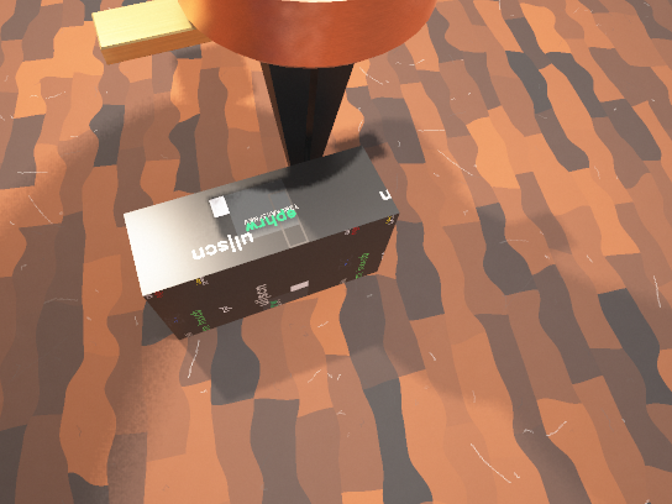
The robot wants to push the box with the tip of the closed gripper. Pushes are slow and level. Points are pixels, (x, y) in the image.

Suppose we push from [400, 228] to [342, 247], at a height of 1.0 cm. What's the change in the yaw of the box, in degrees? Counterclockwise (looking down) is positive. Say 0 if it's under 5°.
0
